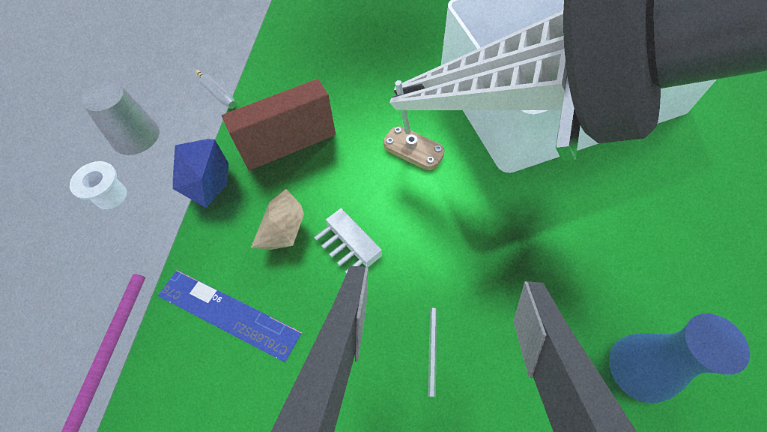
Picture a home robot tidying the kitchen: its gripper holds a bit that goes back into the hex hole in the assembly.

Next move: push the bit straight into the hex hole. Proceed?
No. Tilt the bit's top 8° right and 4° away from the camera, pivoting on its leading end. Twist it 15° clockwise, as seen from its top. Move the bit 2.9 mm right and 0.6 mm away from the camera. Then slide it straight in.
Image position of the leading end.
(407, 132)
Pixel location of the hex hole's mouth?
(411, 139)
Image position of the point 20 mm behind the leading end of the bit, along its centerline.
(404, 114)
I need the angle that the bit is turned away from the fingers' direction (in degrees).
65
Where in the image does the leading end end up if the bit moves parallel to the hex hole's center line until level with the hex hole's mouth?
(407, 139)
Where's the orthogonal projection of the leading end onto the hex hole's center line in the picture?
(412, 131)
